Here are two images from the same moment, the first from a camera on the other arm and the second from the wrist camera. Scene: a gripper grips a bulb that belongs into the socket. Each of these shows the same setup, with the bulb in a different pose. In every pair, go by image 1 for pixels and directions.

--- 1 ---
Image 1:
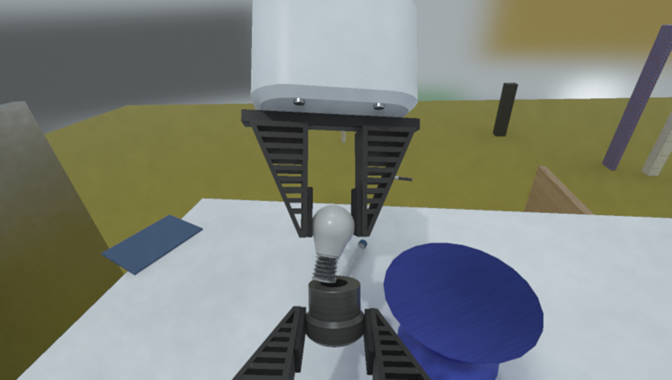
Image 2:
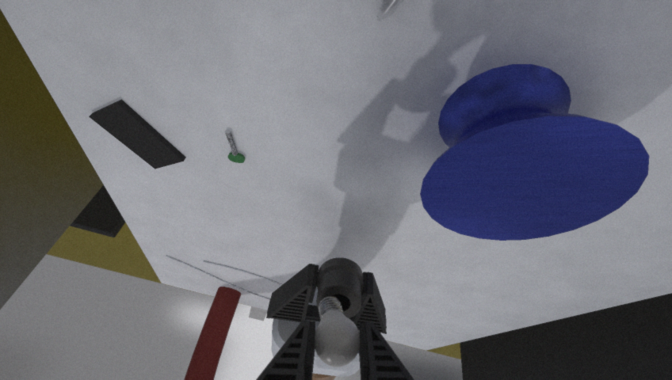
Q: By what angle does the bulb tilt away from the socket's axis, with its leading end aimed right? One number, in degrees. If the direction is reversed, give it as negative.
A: -11
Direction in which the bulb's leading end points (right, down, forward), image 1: [-0.17, 0.97, -0.17]

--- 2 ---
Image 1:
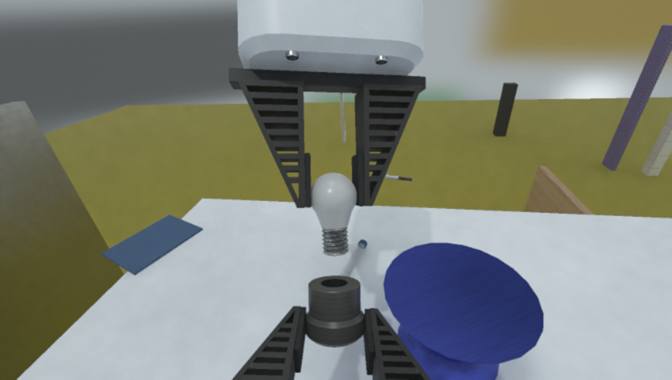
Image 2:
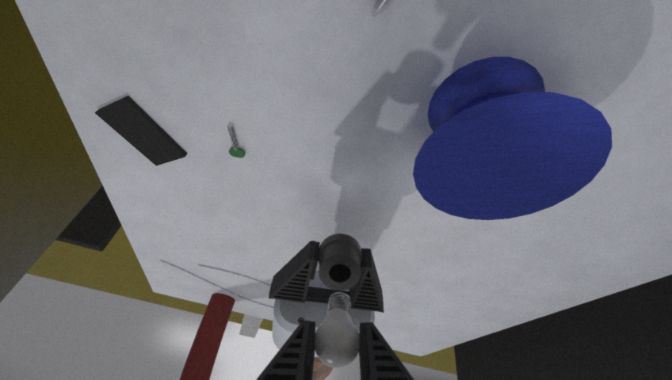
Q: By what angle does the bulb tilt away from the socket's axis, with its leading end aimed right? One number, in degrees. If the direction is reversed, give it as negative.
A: 2
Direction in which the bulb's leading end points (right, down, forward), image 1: [0.05, 1.00, 0.08]

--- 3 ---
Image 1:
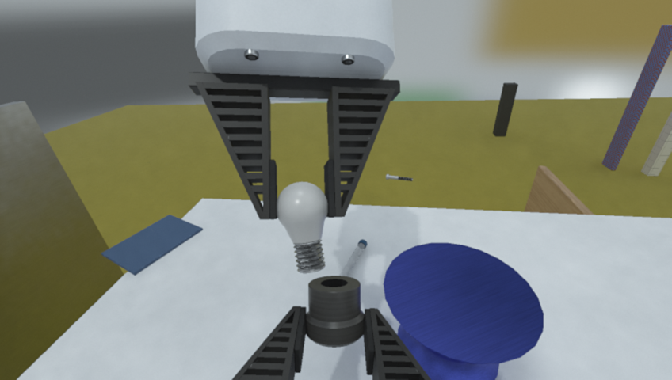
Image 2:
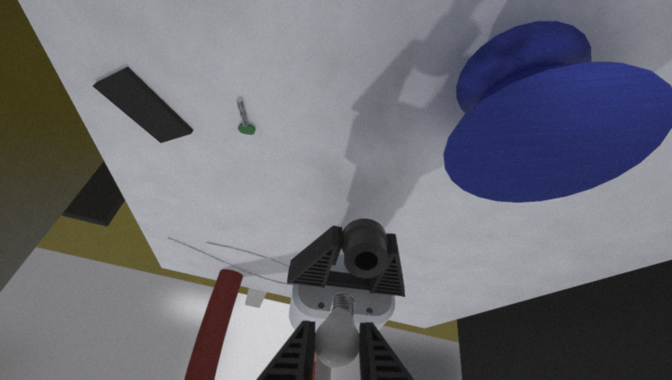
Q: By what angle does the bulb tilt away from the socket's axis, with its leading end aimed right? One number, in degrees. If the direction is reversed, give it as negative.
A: 8
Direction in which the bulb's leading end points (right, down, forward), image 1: [0.15, 0.99, 0.03]

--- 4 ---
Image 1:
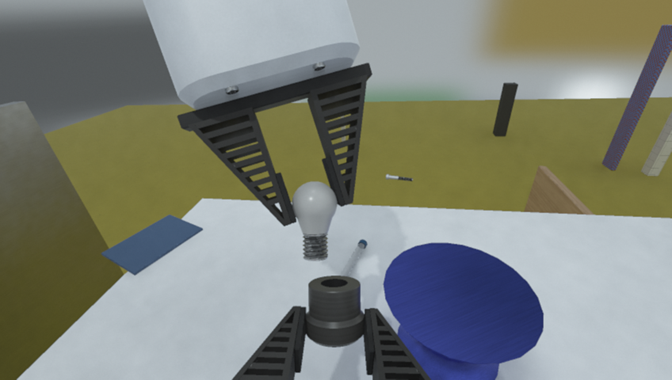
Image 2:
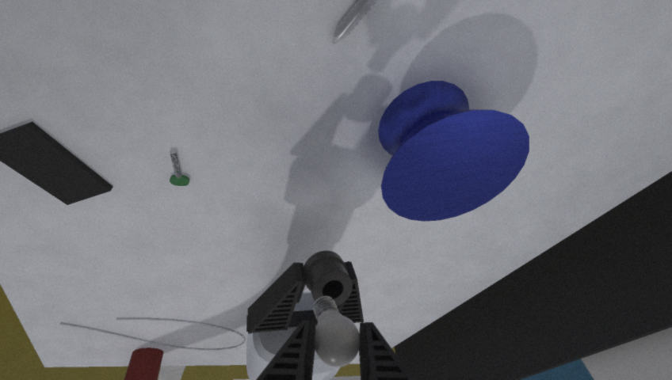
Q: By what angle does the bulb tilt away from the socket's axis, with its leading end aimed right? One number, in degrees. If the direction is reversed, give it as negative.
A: 0
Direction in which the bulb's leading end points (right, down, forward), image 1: [0.02, 1.00, 0.01]

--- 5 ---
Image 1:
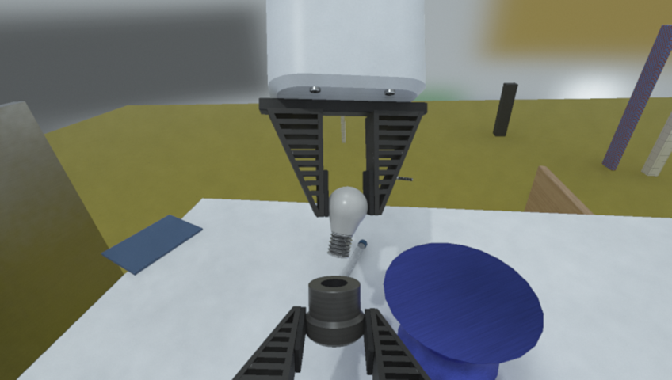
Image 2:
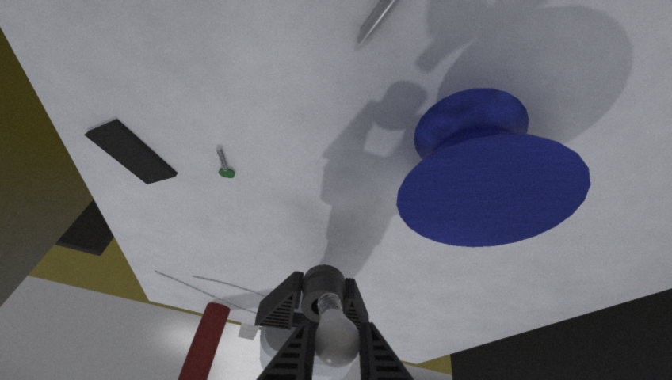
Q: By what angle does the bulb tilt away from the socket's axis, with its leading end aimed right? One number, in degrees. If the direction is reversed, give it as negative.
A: -12
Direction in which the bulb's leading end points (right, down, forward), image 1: [-0.18, 0.98, 0.02]
